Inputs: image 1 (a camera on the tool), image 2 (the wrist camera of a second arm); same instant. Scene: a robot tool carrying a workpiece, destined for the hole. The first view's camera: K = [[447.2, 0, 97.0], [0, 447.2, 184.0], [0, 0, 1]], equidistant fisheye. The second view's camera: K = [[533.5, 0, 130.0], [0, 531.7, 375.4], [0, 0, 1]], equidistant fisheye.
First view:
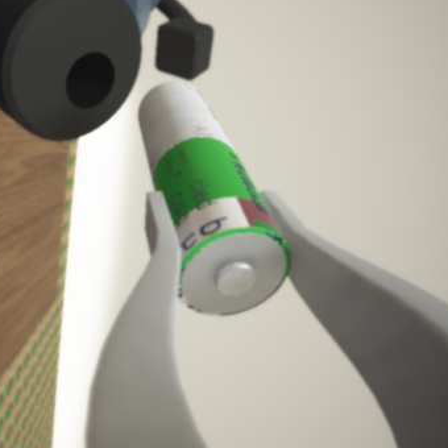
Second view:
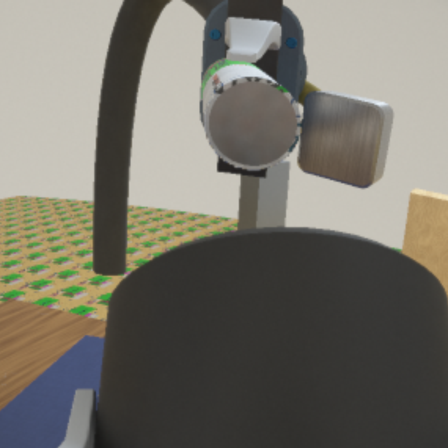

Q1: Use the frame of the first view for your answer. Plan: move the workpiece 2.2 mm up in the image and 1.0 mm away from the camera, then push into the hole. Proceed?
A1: Not yet. That move goes the wrong way. Swing the workpiece's tail end 16° up in the image and 31° away from the camera, pivoting on its tip. Shift the workpiece 2.2 mm down in the image and 1.0 mm away from the camera. Then push it straight in.
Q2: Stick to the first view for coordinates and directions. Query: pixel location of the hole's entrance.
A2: [91, 80]
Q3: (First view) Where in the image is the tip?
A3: [172, 113]
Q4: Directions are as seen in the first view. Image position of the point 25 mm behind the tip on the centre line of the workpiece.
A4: [187, 152]
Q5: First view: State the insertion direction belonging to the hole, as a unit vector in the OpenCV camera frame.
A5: [-0.58, -0.45, 0.68]
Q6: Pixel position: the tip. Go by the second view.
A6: [253, 124]
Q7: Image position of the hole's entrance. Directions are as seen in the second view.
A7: [247, 301]
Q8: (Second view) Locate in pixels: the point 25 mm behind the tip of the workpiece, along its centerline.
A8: [243, 106]
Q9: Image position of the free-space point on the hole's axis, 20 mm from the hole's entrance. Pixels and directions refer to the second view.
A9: [245, 207]
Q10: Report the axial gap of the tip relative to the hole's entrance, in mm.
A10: 42.5
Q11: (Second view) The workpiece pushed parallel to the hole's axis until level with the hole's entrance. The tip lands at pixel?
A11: [261, 301]
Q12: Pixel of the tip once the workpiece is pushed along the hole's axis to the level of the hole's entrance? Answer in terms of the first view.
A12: [91, 74]
